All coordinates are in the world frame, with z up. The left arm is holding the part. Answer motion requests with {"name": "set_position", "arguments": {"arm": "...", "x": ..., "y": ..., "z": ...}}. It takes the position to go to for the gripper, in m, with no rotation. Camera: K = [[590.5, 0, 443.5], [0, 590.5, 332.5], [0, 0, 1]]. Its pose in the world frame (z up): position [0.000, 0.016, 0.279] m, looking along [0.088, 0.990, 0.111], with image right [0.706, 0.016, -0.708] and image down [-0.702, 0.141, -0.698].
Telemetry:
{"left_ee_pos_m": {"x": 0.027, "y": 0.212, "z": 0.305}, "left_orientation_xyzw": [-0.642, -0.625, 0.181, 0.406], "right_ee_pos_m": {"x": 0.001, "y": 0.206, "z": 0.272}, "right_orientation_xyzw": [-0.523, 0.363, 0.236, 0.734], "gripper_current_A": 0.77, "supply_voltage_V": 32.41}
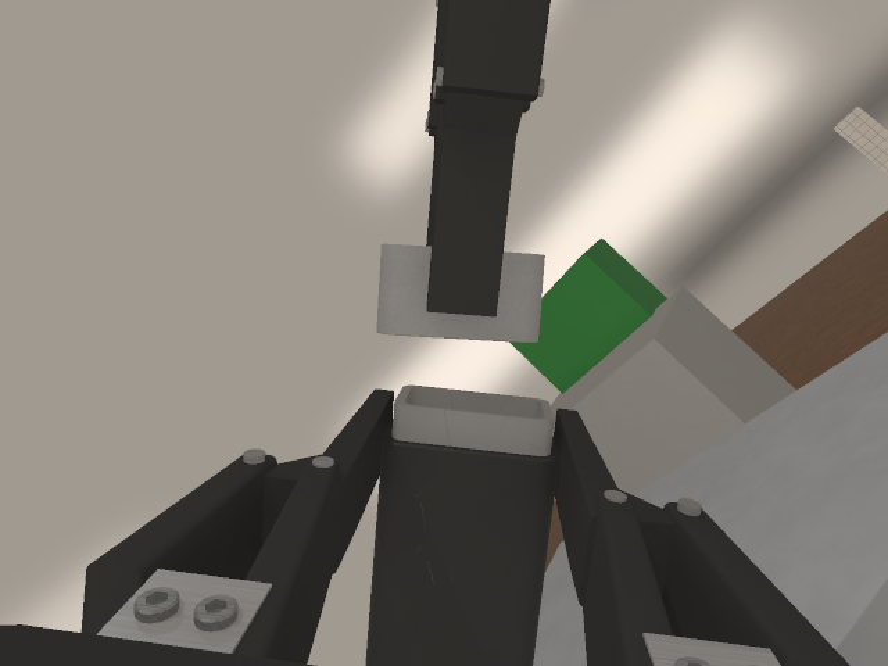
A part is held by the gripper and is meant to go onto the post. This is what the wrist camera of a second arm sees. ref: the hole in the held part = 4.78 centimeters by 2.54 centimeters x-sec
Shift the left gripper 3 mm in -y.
{"name": "set_position", "arguments": {"arm": "left", "x": 0.027, "y": 0.209, "z": 0.305}}
